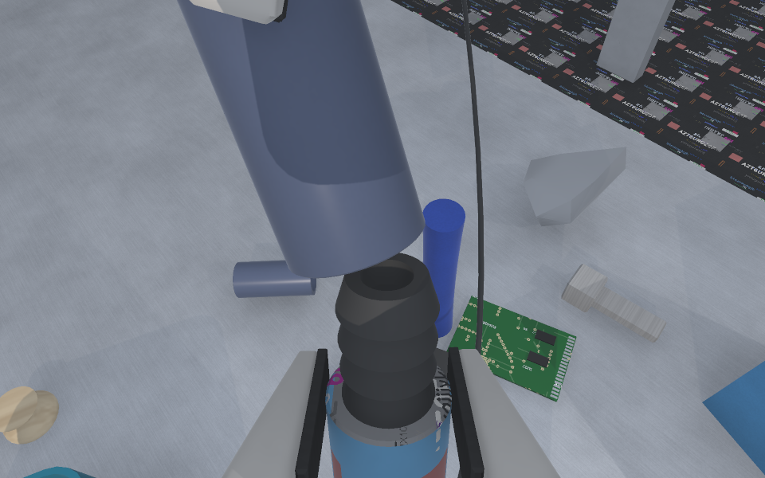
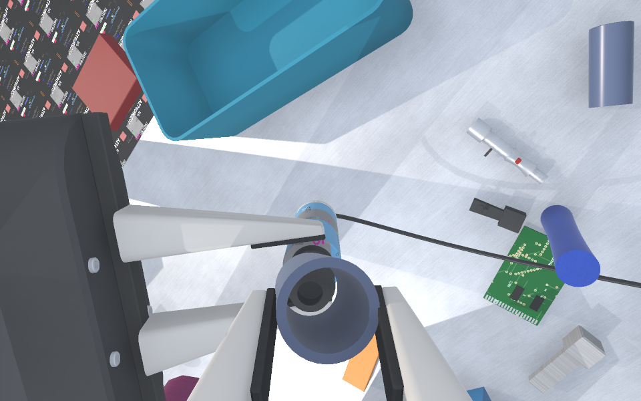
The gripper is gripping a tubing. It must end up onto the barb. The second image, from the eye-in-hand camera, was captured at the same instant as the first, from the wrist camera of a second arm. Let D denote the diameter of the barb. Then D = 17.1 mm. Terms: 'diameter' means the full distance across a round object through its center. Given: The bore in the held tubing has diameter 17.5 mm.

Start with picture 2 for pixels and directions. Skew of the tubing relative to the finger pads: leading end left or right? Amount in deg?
left, 7°
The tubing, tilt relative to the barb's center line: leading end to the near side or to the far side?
far side
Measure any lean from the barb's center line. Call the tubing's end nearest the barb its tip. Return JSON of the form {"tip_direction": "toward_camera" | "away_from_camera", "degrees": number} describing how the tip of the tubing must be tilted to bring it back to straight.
{"tip_direction": "toward_camera", "degrees": 18}
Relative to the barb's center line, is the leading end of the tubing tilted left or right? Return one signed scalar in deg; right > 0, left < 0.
-5
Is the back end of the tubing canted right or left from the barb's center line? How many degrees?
right, 5°
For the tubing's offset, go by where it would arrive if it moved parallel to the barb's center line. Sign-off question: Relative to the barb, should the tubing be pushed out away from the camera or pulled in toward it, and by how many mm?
Out away from the camera, 5 mm
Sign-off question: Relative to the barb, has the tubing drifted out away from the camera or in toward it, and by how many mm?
In toward the camera, 5 mm
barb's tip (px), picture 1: [386, 274]
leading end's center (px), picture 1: [356, 242]
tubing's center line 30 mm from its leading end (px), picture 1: [284, 38]
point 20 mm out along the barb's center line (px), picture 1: [385, 153]
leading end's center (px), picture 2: [309, 287]
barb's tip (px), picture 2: [310, 293]
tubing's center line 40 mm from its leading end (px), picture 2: [325, 306]
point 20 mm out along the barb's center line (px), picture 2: [307, 323]
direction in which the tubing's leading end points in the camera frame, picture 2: [-0.11, 0.10, 0.99]
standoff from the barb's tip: 6 mm
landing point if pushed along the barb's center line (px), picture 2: [310, 280]
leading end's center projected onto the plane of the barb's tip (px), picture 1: [358, 272]
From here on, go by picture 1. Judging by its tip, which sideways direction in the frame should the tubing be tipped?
Left
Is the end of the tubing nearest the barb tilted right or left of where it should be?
right
